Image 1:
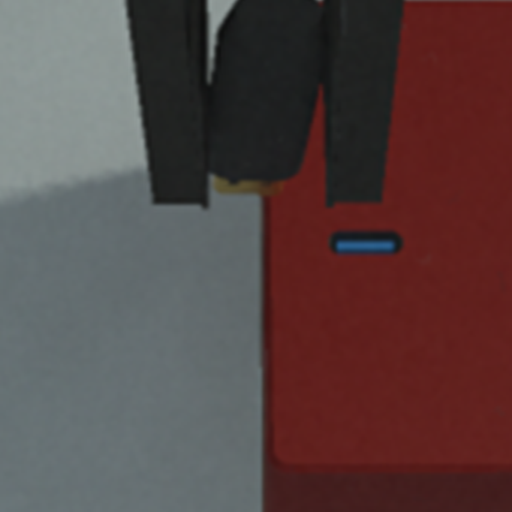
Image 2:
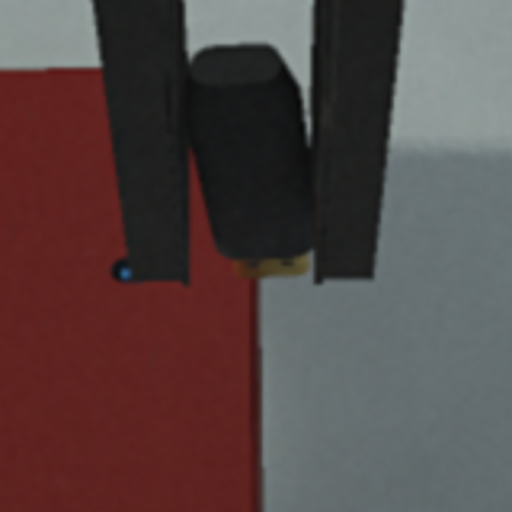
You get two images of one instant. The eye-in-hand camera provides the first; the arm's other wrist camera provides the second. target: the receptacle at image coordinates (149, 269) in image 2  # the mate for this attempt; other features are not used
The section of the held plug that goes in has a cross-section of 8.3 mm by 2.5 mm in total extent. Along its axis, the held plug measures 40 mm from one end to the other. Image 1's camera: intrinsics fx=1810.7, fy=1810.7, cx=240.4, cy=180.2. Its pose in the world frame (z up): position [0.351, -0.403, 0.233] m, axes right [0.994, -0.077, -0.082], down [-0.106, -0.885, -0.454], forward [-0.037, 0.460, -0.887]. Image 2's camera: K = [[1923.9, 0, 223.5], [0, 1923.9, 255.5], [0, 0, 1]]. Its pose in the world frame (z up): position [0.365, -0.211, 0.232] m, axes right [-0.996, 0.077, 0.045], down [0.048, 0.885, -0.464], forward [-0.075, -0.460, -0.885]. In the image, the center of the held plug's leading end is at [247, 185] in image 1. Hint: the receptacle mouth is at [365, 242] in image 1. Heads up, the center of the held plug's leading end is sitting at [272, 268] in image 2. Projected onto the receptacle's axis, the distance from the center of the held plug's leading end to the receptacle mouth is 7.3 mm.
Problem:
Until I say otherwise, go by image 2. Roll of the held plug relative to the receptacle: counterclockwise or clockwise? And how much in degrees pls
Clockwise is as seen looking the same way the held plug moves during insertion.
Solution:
0°
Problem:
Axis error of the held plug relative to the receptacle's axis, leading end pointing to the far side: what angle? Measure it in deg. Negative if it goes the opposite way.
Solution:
-2
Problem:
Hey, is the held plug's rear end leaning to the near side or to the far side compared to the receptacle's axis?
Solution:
far side
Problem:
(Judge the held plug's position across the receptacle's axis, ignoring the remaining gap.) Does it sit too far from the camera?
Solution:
No.
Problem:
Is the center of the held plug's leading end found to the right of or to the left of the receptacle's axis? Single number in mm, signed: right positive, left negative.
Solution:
13.7
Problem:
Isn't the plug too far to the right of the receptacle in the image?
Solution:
Yes
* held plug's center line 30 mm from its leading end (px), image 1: [269, 58]
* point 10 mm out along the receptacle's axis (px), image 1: [371, 205]
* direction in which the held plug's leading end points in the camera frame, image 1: [-0.07, 0.44, 0.90]
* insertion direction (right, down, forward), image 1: [0.00, 0.46, 0.89]
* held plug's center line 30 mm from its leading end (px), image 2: [245, 120]
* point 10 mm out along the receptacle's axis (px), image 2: [143, 227]
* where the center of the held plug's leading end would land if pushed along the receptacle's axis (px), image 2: [273, 298]
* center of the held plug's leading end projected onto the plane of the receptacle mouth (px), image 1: [247, 213]
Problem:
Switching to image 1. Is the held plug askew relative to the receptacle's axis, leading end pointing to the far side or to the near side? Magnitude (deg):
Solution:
far side, 1°
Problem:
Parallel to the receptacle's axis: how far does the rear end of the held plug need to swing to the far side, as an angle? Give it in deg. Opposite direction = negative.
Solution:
1
